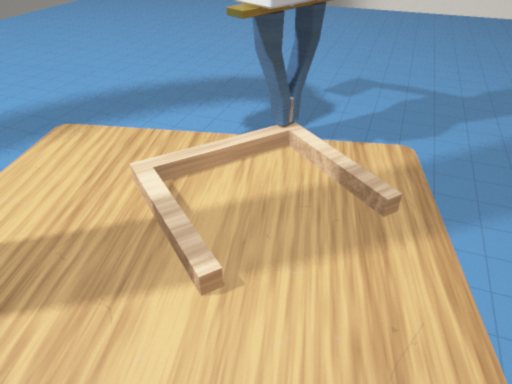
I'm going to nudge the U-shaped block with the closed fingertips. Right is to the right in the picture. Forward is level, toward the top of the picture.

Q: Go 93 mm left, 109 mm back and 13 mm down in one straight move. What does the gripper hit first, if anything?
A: The U-shaped block
